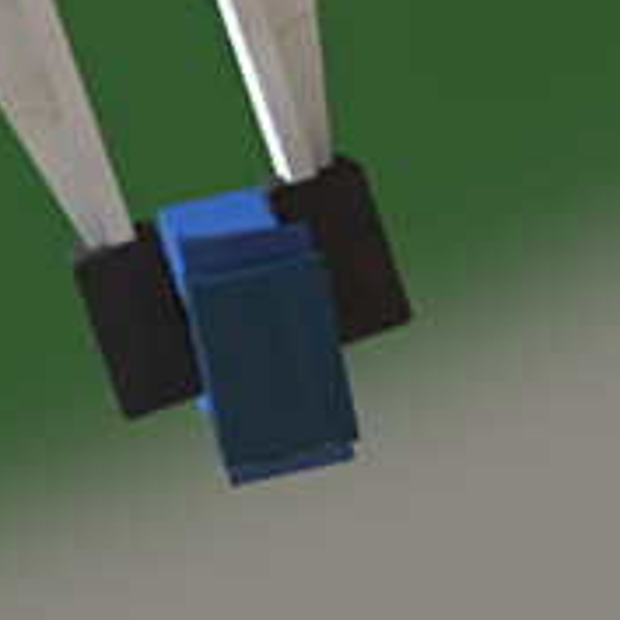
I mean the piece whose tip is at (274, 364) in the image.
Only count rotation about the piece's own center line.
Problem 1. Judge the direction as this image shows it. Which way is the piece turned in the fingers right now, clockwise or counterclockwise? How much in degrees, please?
Clockwise, 7°

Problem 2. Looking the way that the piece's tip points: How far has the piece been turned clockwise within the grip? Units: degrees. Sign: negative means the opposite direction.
-7

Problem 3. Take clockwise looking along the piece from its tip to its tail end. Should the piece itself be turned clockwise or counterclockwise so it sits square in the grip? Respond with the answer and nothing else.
Counterclockwise

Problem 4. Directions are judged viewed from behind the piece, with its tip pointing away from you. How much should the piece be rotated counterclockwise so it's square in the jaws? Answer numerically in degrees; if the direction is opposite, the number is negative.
-7
